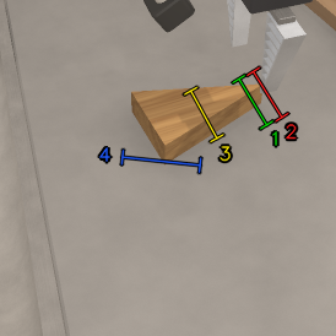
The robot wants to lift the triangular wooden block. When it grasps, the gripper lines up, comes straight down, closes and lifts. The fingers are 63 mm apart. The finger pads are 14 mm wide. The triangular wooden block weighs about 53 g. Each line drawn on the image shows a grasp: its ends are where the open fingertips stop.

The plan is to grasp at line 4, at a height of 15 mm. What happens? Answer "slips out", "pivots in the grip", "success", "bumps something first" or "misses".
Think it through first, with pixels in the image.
Open fingertips: [122, 157] and [200, 165]
Way in: clear.
Between the pads: nothing. They close 4 mm to the side of it.
Answer: misses
